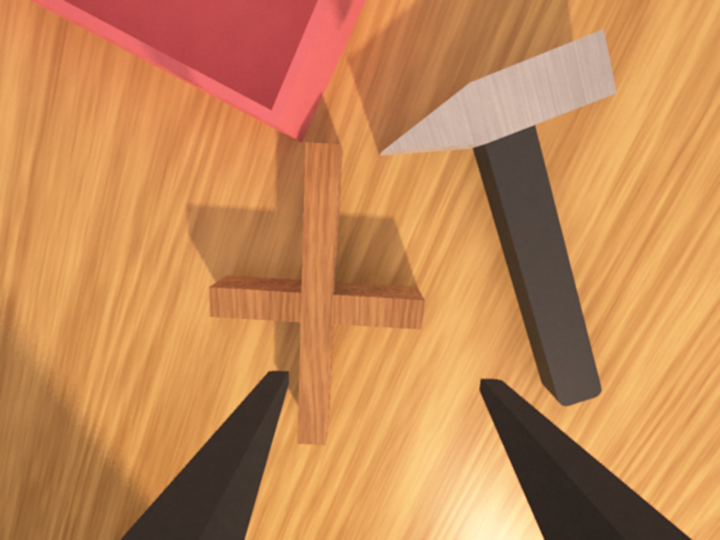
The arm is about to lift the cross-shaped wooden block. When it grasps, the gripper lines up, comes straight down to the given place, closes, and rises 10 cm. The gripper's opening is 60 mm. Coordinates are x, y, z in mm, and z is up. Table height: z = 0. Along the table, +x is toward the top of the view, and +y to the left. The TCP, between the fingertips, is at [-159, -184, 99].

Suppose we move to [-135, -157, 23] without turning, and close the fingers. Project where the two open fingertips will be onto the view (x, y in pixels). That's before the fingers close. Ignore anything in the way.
[263, 254] and [383, 259]

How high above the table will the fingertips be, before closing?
23 mm

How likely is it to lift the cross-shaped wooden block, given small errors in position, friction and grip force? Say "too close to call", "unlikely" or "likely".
too close to call

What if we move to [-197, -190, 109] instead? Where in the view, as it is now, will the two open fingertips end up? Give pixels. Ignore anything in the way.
[308, 505] and [501, 511]

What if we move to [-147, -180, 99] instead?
[276, 340] and [471, 348]

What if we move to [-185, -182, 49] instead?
[307, 372] and [437, 377]

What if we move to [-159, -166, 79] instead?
[251, 349] and [415, 355]

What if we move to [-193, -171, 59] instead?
[282, 401] and [418, 406]

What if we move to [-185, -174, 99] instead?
[263, 446] and [444, 453]

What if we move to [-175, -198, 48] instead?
[343, 352] and [474, 356]

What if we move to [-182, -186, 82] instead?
[306, 409] and [467, 415]
